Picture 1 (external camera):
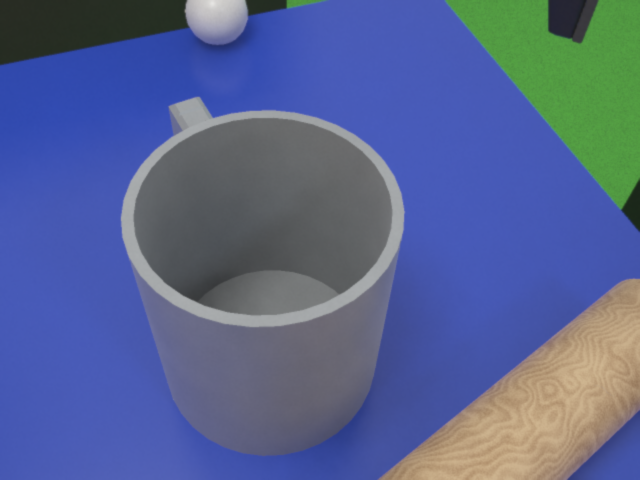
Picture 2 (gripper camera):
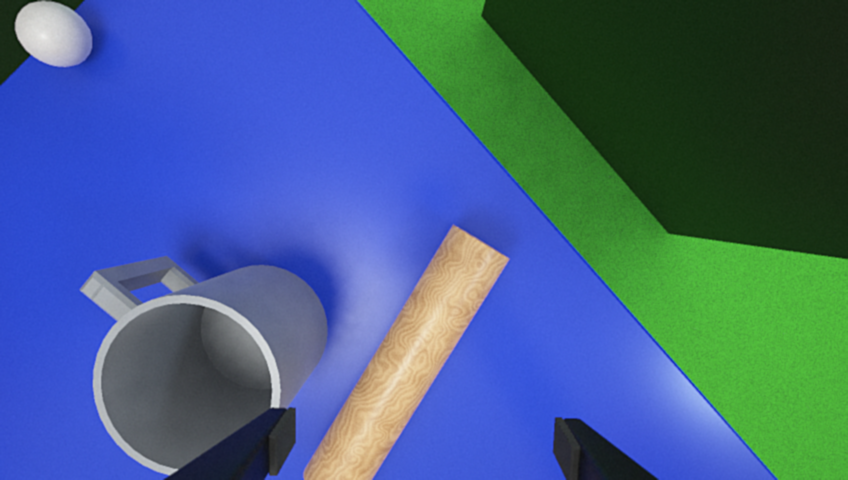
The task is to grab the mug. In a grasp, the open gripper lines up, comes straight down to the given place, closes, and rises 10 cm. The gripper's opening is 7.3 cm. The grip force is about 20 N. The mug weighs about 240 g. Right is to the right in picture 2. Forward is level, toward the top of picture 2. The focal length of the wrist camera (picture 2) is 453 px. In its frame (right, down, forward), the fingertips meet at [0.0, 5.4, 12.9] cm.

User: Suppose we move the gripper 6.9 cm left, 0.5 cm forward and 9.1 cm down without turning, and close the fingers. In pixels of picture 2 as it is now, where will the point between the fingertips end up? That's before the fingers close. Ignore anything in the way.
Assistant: [285, 323]

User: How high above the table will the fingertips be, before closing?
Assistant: 6.9 cm

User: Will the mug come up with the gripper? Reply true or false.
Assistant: true

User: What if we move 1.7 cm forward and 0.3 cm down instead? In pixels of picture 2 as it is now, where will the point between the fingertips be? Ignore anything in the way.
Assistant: [424, 367]

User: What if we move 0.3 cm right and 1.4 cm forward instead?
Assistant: [436, 383]

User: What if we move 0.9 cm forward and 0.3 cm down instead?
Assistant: [424, 393]

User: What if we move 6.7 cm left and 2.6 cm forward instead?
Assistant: [185, 339]

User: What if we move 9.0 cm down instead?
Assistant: [427, 335]
